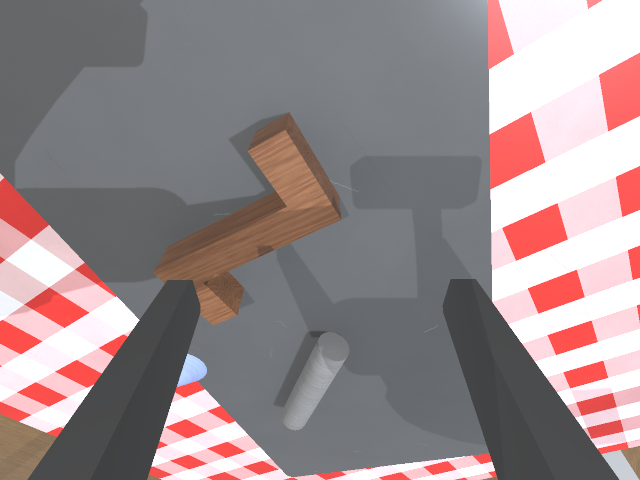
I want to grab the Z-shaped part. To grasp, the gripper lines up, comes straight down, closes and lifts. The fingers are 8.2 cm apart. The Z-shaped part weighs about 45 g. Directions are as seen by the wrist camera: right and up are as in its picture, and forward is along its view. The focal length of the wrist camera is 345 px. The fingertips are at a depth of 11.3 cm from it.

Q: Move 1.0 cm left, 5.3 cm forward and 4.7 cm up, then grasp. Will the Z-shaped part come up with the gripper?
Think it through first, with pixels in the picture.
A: Open fingertips: (216, 178) and (386, 177)
Their height above the table: 1.3 cm
Way in: clear.
The fingers overlap it by 1.1 cm from their tips.
Width at the pads: 3.0 cm
Once gripped, the pads press on it head-on.
Weight: about 45 g
Center of mass: (245, 234), 4.6 cm horizontally from the middle of where it's gripped
The pads can hold that.
Answer: Yes

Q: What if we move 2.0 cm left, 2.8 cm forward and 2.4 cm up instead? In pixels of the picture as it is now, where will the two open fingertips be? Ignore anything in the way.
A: (172, 224) and (372, 223)

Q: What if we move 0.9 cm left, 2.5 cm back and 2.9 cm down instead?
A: (126, 419) and (445, 418)

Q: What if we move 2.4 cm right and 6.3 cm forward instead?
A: (287, 274) and (447, 273)

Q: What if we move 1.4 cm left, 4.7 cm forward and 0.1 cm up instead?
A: (203, 275) and (379, 275)

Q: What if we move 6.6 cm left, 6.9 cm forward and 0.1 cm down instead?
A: (118, 274) and (273, 273)

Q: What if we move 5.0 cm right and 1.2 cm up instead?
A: (349, 257) and (599, 256)

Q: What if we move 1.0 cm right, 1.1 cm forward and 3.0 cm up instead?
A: (235, 205) and (463, 204)
